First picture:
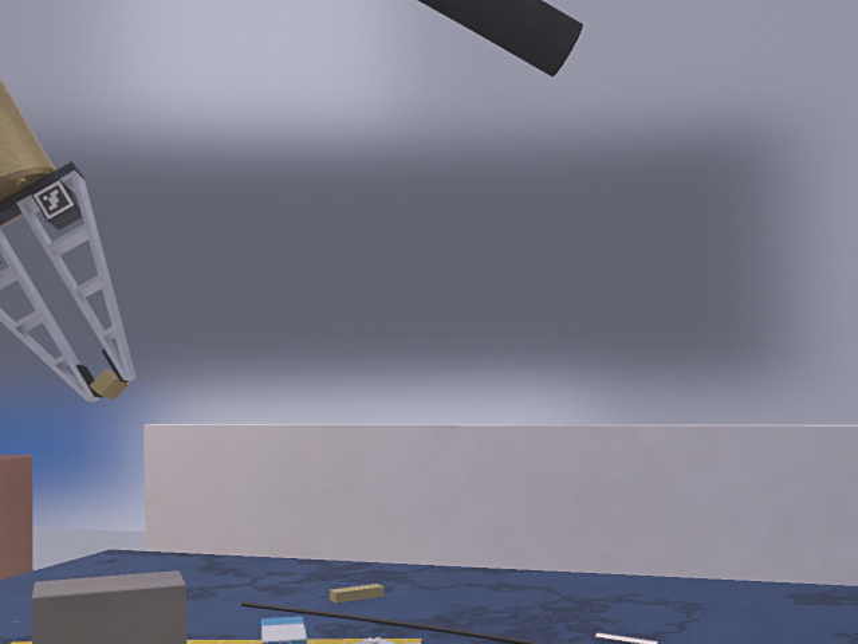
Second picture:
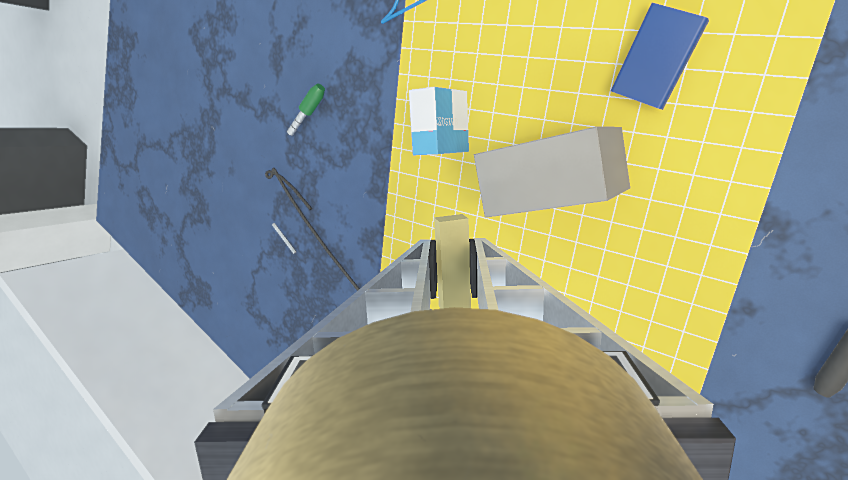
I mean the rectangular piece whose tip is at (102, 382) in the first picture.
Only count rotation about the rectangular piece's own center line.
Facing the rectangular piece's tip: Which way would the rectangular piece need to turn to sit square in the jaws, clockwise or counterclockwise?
clockwise
